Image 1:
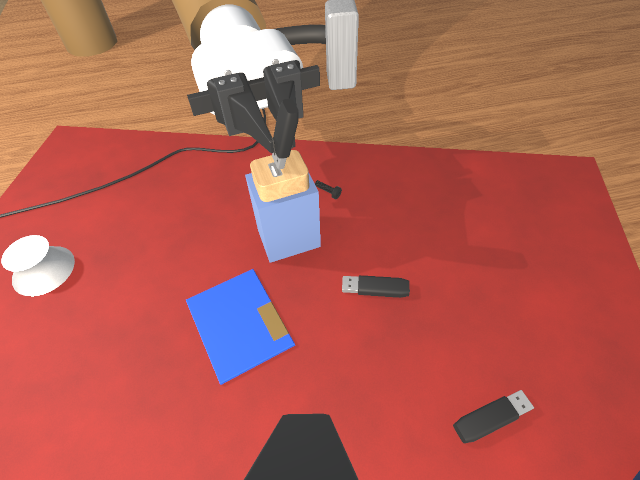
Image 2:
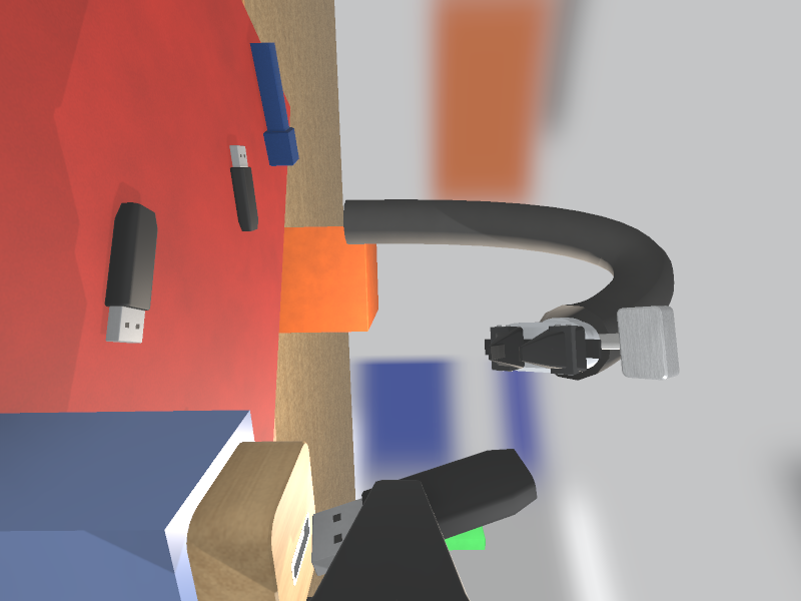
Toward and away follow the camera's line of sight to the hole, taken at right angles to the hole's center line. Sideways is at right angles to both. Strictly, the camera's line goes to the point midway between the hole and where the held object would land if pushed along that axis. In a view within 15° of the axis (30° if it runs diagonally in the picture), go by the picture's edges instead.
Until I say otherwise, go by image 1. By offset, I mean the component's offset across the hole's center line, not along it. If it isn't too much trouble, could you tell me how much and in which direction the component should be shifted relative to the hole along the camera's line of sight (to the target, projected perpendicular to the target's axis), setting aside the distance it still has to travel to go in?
2 mm toward the camera

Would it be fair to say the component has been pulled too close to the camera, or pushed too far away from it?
pushed

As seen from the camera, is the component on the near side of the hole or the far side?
far

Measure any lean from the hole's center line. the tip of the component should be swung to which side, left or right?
right

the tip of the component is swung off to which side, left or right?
left

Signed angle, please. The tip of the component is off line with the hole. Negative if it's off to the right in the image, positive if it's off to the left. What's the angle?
13°

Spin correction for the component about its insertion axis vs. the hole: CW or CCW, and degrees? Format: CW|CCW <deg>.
CW 4

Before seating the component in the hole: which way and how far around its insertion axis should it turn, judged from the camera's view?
clockwise 4°

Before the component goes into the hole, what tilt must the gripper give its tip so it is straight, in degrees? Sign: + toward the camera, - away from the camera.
+9°

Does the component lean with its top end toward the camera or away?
toward

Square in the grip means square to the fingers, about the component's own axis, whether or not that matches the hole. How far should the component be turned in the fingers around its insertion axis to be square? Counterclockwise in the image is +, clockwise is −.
-3°

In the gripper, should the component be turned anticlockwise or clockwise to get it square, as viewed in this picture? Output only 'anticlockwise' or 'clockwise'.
clockwise

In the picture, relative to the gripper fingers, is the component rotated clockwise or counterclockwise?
It's rotated counterclockwise.

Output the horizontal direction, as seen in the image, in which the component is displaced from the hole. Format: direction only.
right

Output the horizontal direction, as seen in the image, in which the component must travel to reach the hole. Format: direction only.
left

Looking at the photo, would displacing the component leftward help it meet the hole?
Yes
